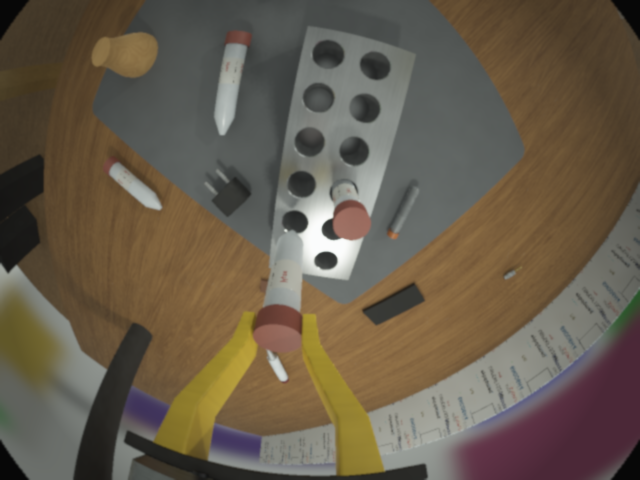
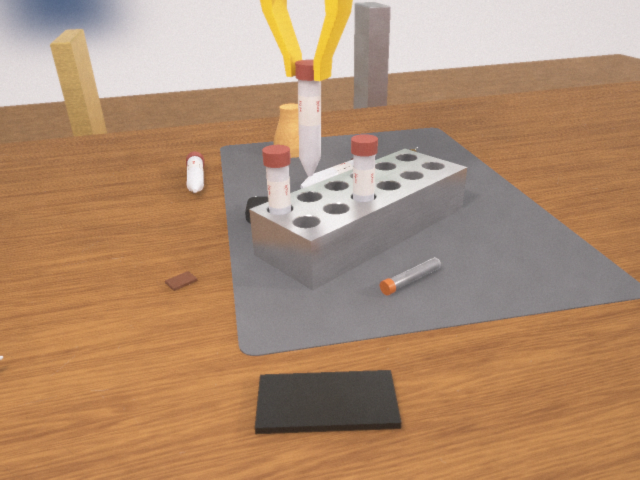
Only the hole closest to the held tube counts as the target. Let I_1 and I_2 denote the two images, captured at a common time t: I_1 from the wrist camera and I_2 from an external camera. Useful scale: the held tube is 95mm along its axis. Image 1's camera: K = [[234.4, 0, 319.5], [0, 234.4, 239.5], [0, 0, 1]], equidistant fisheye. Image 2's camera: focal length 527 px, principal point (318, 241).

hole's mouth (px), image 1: (294, 222)
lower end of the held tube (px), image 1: (292, 232)
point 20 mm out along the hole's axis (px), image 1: (292, 235)
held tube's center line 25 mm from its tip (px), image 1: (289, 251)
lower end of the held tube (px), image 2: (310, 175)
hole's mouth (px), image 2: (309, 196)
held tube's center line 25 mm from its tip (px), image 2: (309, 147)
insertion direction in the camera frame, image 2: [0.03, 0.87, 0.49]
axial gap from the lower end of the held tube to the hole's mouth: 19.6 mm
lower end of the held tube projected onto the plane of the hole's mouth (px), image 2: (310, 195)
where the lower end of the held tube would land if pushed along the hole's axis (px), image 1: (294, 220)
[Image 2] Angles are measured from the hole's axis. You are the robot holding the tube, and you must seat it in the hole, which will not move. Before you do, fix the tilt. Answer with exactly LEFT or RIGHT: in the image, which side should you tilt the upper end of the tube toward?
LEFT
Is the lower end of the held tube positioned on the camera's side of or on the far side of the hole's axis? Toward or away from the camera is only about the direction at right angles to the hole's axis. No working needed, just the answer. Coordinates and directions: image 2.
far side
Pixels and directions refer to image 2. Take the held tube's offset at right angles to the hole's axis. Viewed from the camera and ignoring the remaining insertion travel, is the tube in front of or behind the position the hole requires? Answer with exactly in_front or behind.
behind
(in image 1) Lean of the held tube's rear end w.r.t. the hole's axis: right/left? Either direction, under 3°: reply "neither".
neither
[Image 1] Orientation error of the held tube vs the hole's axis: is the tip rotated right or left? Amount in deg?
1.2° left
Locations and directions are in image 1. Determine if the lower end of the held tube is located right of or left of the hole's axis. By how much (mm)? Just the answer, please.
0.4 mm left
